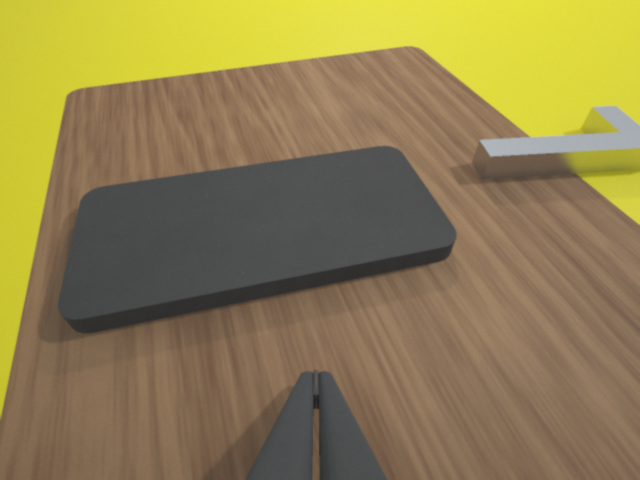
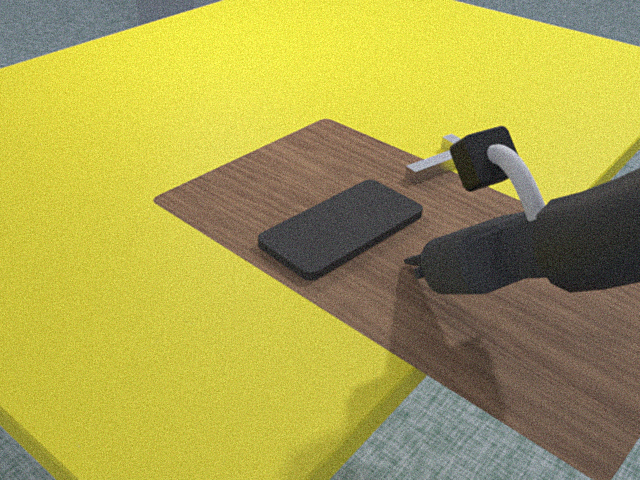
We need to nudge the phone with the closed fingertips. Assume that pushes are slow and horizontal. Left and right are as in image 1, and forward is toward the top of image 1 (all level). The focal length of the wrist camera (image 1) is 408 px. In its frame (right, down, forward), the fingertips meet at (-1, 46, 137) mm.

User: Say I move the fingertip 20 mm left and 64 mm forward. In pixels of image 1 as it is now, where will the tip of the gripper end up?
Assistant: (272, 238)

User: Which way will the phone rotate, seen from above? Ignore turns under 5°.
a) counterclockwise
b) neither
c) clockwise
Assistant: b

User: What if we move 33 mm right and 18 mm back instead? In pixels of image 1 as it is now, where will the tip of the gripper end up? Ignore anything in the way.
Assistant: (423, 432)

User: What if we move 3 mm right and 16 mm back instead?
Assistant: (326, 427)

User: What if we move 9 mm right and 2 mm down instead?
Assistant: (343, 378)
